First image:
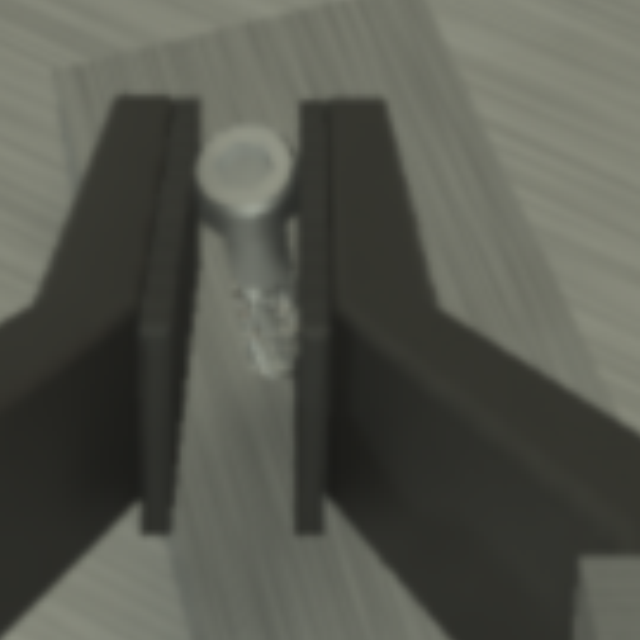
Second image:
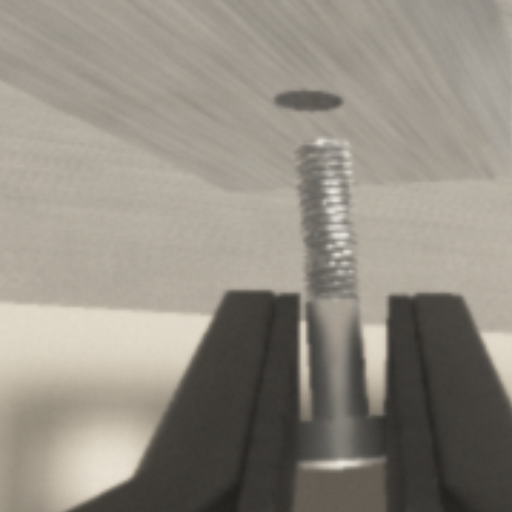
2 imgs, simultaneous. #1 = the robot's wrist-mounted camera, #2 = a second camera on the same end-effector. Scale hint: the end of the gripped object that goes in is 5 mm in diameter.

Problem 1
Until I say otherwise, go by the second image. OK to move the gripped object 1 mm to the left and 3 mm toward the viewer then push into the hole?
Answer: No. That move goes the wrong way. Swing the gripped object's rear end 5° to the left, pivoting on its leading end. Move the gripped object 1 mm to the left and 3 mm away from the viewer. Then push it straight in.
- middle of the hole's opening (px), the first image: [293, 342]
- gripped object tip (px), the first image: [276, 350]
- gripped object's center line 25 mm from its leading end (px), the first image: [247, 184]
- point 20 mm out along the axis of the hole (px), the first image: [296, 217]
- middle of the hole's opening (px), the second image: [308, 101]
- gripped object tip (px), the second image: [321, 145]
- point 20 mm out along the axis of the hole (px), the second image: [302, 317]
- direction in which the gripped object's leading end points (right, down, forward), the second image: [-0.07, -0.98, 0.18]
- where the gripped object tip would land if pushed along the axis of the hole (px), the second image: [323, 89]
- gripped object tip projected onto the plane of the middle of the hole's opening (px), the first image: [275, 379]
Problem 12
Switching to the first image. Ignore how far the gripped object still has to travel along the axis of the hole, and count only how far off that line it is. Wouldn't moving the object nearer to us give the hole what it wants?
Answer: No
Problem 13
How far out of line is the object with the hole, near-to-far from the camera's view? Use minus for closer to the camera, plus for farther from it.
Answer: -3 mm
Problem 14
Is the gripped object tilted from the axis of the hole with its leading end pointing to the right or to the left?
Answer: right
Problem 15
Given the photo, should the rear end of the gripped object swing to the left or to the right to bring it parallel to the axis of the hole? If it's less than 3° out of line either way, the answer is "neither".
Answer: right
